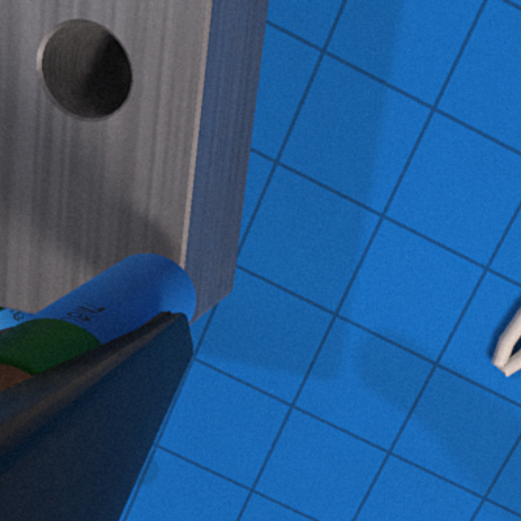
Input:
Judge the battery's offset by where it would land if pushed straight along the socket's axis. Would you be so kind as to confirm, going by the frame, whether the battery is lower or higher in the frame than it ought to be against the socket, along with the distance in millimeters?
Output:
Lower, 36.3 mm
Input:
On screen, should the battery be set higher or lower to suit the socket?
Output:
higher
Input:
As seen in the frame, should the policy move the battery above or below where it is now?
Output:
Above
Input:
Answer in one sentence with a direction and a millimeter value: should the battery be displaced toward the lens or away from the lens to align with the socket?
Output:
It should be displaced 1.4 mm away from the lens.
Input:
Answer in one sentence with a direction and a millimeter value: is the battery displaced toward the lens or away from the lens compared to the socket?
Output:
It is displaced 1.4 mm toward the lens.
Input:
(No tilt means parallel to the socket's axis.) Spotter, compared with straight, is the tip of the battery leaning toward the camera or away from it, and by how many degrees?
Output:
Away from the camera, 7°
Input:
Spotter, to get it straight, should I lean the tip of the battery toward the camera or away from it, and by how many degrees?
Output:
Toward the camera, 7°
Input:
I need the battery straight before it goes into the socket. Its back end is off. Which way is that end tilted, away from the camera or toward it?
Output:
Toward the camera.
